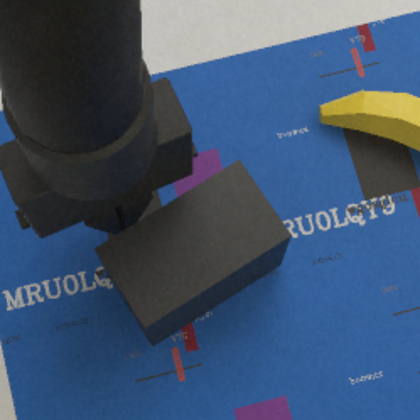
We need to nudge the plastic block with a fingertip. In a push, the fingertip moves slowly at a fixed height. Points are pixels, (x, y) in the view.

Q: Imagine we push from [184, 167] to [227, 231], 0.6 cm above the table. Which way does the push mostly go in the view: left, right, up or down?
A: down

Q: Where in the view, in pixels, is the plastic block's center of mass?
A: [194, 257]

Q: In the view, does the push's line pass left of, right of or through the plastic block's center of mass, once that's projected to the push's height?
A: Right of it

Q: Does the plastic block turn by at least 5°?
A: Yes
